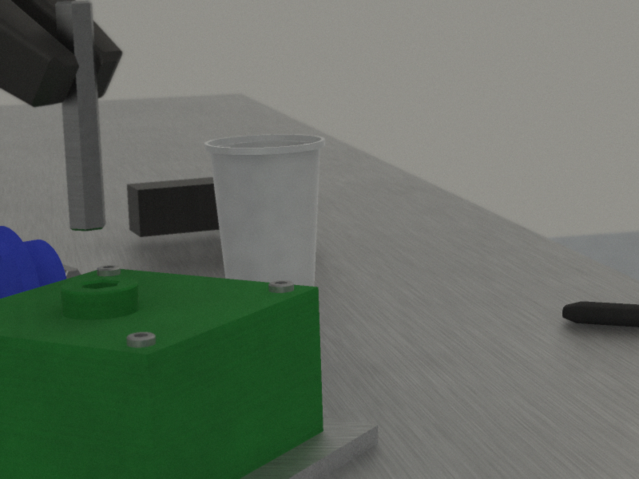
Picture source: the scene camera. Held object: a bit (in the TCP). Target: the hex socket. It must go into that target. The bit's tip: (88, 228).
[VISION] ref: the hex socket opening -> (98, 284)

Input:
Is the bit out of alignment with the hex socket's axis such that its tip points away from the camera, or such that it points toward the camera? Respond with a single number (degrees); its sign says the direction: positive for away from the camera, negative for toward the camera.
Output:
0
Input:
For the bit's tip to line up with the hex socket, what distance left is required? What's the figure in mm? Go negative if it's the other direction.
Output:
-1
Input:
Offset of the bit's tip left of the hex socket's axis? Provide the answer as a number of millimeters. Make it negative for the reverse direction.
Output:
1
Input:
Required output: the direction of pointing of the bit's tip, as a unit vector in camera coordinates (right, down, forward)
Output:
[0.03, 0.98, 0.18]
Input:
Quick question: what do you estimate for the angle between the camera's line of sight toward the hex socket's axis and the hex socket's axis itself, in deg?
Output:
78
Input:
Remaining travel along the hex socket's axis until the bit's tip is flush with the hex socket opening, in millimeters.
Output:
11 mm
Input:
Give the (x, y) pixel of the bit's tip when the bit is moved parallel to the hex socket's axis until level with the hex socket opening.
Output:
(91, 283)
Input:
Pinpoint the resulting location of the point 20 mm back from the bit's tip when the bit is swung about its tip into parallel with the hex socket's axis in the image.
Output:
(81, 124)
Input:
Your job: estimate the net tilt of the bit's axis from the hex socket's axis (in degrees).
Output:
0
